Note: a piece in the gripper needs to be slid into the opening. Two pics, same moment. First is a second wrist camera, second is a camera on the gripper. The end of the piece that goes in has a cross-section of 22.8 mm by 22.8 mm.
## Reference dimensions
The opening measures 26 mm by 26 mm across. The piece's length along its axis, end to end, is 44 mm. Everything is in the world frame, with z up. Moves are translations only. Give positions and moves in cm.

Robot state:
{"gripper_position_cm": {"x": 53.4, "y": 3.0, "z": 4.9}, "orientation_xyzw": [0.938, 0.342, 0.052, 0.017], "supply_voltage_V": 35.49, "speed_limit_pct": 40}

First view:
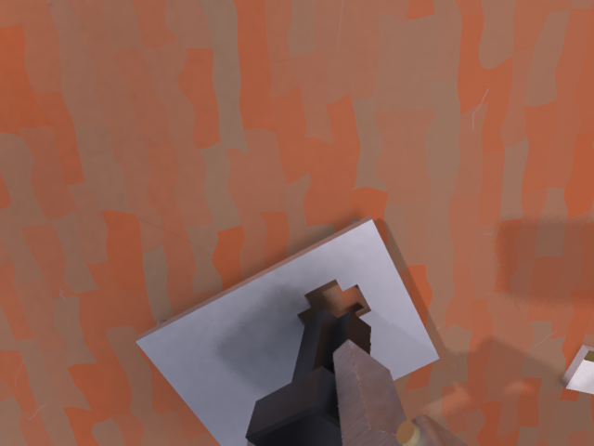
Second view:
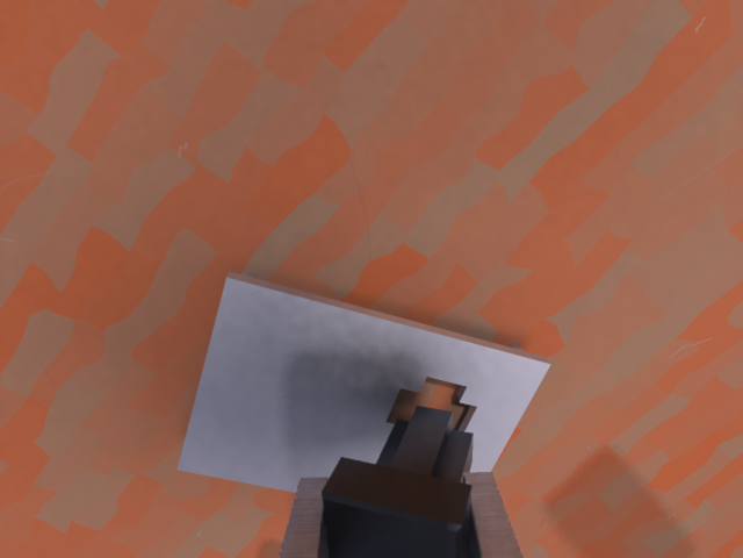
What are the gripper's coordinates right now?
{"x": 53.4, "y": 3.0, "z": 4.9}

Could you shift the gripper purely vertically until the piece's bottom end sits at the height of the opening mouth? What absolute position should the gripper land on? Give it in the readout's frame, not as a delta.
{"x": 53.4, "y": 3.0, "z": 3.8}
